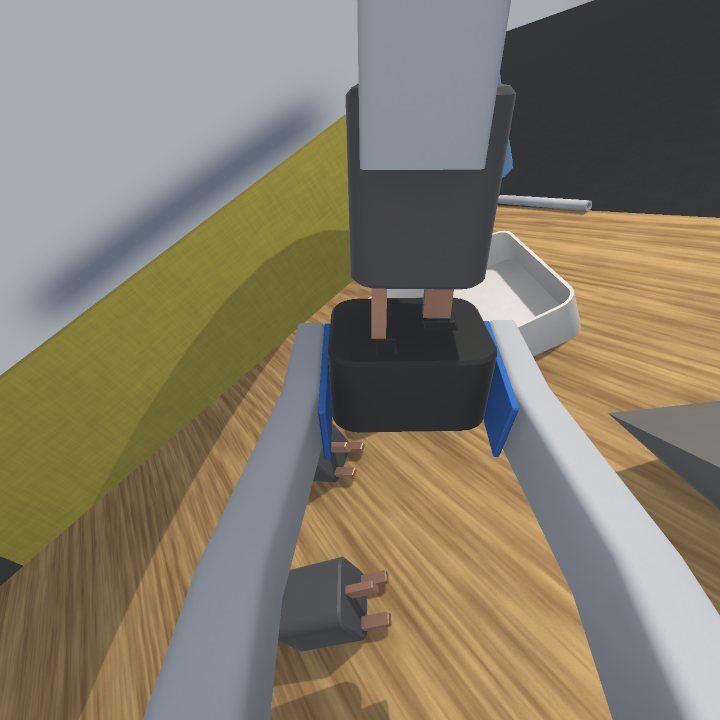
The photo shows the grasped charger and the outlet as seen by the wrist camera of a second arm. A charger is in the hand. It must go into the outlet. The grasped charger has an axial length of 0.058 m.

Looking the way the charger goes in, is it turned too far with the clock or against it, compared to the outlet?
With it
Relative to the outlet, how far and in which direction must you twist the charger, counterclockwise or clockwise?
Twist it 4° counterclockwise.
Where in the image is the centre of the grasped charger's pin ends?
(410, 315)
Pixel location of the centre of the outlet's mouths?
(415, 326)
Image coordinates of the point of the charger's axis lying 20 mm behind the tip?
(415, 251)
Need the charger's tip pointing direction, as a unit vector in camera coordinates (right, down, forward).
[0.01, 0.82, 0.58]
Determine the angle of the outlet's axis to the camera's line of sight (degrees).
60
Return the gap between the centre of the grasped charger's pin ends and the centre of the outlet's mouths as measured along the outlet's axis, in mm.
2.5
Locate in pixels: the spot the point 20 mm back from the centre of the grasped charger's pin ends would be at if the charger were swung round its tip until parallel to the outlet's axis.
(415, 251)
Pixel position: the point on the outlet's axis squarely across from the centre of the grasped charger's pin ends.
(416, 318)
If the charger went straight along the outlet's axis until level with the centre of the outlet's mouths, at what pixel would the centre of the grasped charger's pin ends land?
(410, 322)
